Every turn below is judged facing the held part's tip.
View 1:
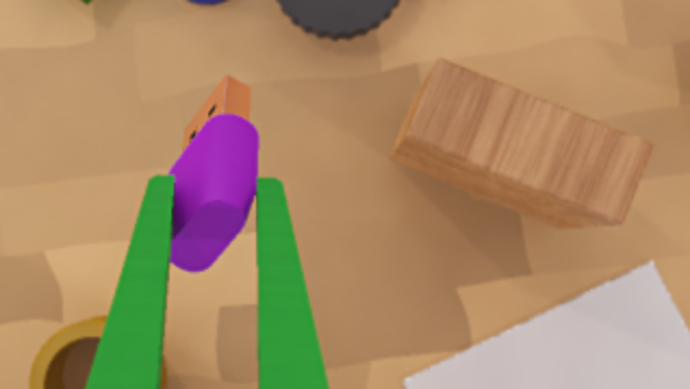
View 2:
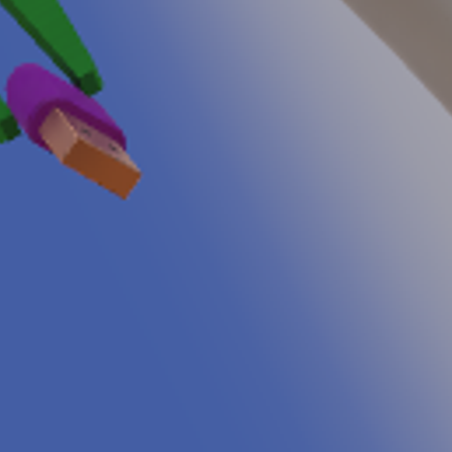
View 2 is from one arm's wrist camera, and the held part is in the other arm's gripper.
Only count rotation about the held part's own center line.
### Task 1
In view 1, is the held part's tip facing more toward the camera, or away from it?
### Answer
Away
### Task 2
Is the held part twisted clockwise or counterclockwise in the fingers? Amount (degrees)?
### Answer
Counterclockwise, 31.0°
